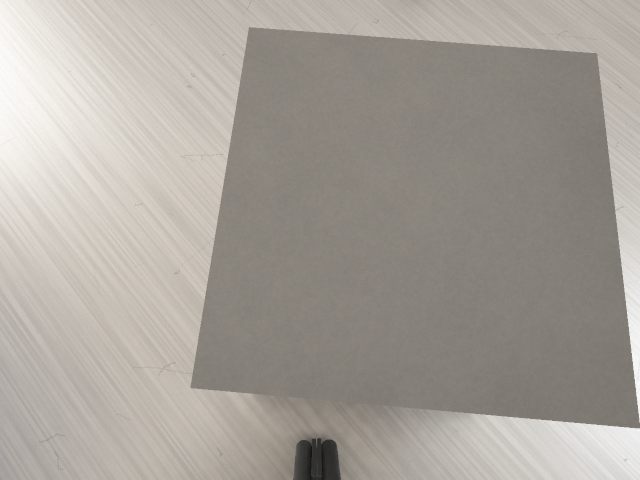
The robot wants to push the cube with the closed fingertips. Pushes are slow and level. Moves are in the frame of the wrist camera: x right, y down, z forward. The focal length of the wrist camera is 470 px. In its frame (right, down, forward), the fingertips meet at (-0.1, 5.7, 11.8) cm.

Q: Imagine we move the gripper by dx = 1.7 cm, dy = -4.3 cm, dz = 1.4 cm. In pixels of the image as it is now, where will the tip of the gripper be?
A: (376, 287)

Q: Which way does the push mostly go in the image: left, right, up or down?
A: up

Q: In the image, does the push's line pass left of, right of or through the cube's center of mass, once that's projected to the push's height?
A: Through it

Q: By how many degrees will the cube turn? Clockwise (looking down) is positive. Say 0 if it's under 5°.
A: 0

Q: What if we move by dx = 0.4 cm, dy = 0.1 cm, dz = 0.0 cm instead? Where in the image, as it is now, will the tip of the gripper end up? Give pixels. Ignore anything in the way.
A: (333, 470)
